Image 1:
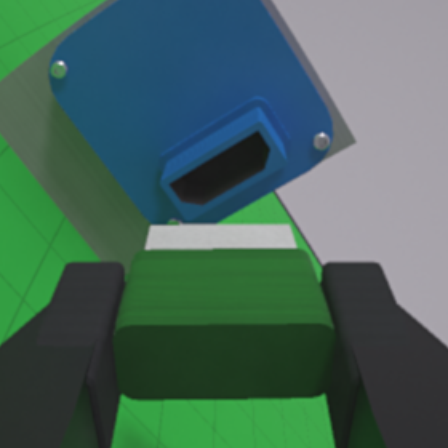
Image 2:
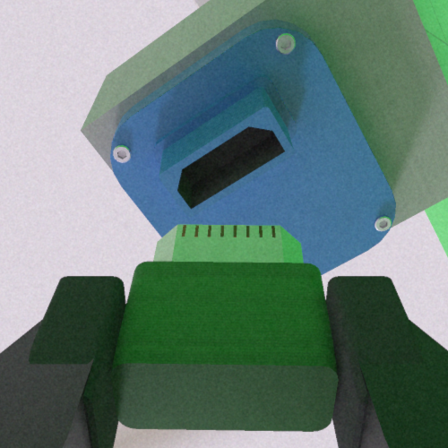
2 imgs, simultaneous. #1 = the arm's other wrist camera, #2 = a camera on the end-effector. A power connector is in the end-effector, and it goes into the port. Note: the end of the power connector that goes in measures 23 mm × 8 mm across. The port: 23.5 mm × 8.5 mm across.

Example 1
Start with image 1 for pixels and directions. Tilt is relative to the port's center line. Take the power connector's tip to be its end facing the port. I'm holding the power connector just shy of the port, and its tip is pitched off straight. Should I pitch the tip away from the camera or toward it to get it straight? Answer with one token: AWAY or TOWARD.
TOWARD
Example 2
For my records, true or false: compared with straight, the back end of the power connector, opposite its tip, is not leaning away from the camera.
True
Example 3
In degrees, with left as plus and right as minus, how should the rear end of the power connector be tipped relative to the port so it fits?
+2°
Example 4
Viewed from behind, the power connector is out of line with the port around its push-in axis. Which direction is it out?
Clockwise
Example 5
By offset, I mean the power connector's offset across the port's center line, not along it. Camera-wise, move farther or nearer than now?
Nearer
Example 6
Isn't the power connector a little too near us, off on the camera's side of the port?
No
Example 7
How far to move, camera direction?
0.7 mm toward the camera.
